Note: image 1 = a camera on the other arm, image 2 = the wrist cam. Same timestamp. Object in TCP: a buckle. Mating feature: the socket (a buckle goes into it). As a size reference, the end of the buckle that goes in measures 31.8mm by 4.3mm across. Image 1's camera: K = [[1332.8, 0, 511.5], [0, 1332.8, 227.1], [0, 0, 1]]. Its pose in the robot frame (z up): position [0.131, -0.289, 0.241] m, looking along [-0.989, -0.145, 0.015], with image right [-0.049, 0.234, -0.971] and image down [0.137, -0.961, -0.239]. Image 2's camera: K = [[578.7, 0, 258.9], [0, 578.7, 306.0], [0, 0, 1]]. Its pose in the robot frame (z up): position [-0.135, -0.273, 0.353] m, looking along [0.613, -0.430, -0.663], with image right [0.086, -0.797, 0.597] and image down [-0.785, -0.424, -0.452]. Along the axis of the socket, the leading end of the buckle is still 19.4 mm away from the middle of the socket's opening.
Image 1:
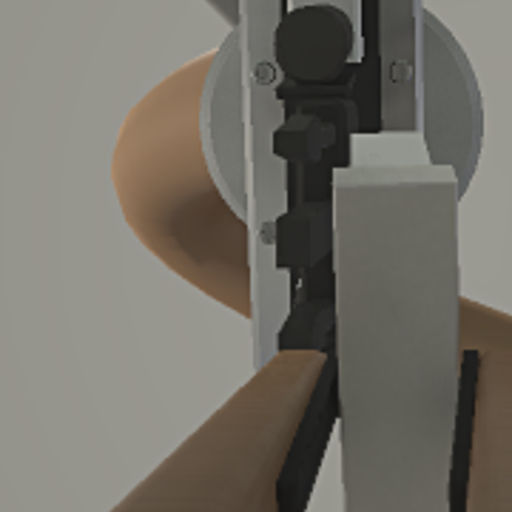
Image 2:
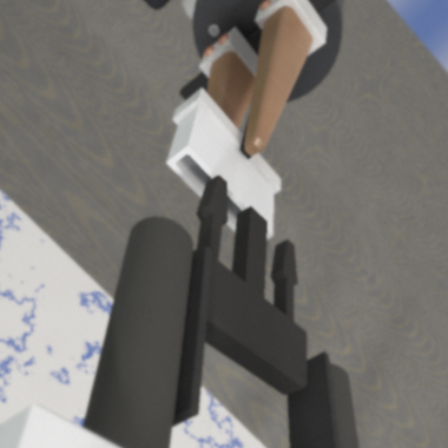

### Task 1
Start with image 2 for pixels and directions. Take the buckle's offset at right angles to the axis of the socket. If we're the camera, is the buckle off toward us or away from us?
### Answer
toward us
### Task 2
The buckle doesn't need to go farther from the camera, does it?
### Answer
Yes, it does.
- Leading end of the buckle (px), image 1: [292, 243]
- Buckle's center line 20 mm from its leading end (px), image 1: [316, 226]
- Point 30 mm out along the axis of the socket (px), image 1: [385, 223]
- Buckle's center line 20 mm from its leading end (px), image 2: [248, 279]
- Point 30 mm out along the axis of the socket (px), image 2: [212, 268]
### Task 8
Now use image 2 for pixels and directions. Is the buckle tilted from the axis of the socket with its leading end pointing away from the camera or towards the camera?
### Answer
Towards
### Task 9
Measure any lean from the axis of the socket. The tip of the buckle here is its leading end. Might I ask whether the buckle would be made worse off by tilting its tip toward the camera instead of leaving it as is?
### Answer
Yes
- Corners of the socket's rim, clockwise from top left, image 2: [174, 163], [187, 152], [265, 235], [252, 243]
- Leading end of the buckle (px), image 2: [252, 216]
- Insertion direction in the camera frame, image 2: [0.03, -0.66, 0.75]
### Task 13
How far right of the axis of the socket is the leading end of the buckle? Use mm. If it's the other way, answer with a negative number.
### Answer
8.1
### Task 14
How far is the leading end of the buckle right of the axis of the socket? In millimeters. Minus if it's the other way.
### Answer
8.1
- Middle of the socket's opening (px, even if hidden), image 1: [390, 285]
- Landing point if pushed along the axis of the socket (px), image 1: [284, 287]
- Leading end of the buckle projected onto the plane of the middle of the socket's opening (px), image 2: [255, 176]
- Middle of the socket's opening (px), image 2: [221, 201]
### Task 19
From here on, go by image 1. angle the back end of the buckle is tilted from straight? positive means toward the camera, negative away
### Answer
-7°
